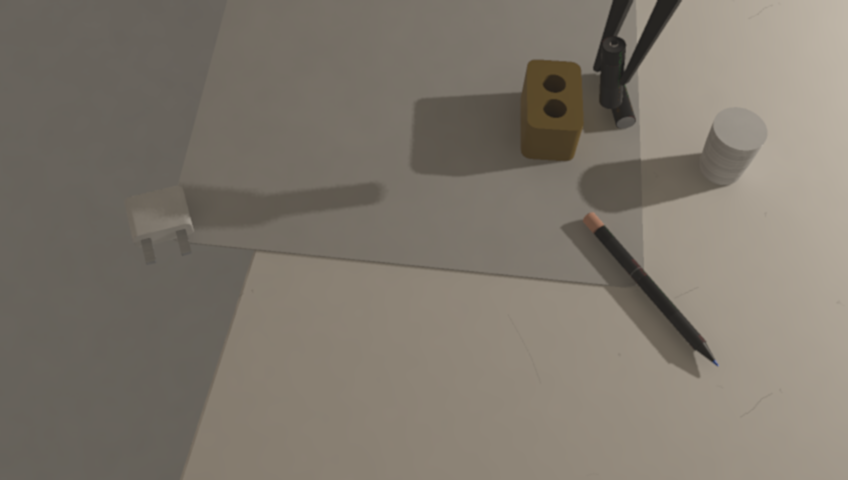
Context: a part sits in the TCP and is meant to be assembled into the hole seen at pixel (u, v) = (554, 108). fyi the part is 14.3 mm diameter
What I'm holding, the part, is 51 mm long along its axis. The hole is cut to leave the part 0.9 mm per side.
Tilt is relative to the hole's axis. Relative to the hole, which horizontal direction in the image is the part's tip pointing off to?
Right

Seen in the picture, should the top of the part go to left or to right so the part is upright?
right

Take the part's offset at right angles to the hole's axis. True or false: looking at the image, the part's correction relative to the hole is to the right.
False

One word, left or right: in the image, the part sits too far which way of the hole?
right

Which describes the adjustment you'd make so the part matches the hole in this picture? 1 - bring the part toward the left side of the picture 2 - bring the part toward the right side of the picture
1

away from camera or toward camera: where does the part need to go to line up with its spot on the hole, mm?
away from camera, 7.7 mm
